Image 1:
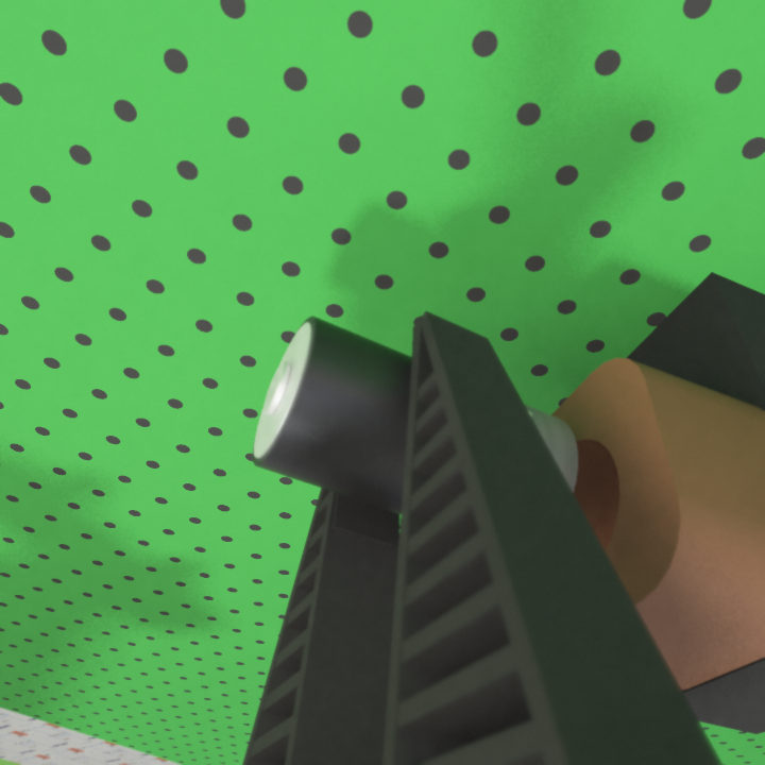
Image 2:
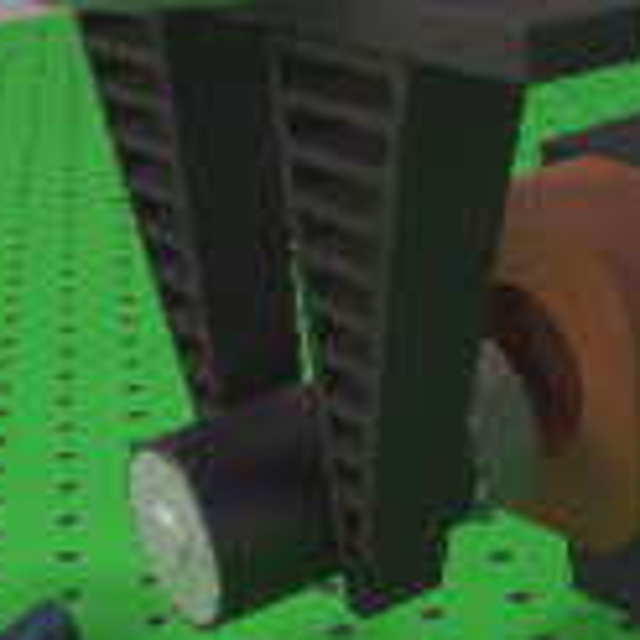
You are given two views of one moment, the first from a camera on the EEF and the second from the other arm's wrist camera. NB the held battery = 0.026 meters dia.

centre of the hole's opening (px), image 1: (571, 510)
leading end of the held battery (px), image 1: (532, 483)
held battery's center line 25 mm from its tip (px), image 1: (415, 439)
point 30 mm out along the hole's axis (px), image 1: (422, 465)
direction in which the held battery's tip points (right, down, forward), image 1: [0.89, 0.35, 0.30]
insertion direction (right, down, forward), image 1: [0.92, 0.30, 0.24]
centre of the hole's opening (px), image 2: (516, 372)
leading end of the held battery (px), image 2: (484, 416)
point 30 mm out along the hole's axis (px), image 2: (350, 444)
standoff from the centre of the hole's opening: 7.2 mm
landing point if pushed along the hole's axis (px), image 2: (522, 399)
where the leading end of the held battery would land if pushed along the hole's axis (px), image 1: (565, 493)
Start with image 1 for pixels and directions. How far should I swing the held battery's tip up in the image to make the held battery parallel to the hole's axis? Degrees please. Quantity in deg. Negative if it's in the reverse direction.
3
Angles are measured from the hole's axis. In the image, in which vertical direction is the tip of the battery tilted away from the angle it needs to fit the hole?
Down
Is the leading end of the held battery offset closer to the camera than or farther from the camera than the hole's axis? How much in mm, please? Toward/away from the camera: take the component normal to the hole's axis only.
3.2 mm farther
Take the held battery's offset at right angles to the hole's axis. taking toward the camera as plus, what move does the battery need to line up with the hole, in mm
+3.2 mm
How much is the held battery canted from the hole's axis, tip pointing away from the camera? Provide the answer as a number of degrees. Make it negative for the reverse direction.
4
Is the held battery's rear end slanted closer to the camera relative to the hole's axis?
yes
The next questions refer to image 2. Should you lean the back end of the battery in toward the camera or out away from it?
toward
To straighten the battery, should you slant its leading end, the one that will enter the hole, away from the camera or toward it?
away
